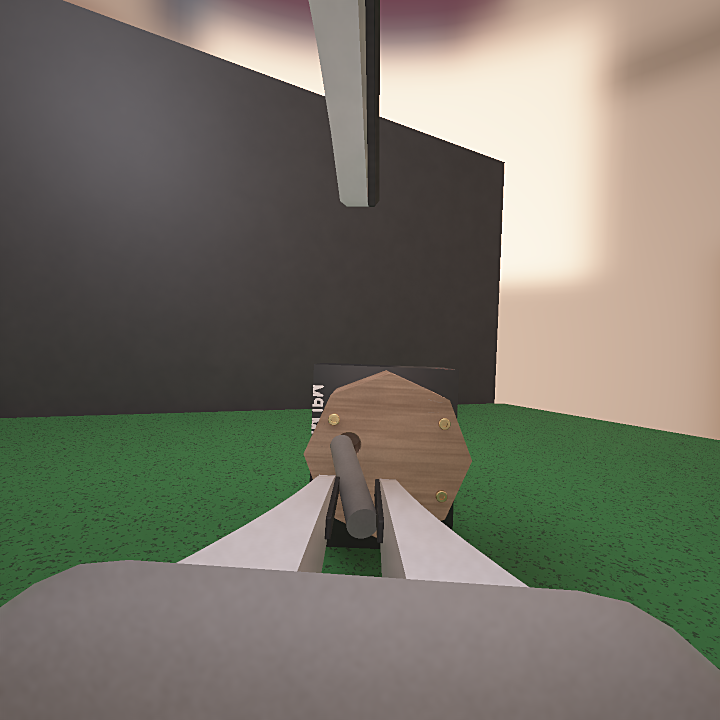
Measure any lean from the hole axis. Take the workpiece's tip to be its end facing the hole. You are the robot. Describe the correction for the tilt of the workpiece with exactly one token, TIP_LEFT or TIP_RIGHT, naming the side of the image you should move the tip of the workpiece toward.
TIP_RIGHT

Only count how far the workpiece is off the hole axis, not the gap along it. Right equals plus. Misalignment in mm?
-2.9 mm

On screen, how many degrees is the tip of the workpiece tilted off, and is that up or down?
11°, up

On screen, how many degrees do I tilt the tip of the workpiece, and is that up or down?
11°, down

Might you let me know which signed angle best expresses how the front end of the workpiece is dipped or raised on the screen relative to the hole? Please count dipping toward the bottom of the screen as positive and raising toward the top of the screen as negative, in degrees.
-11°
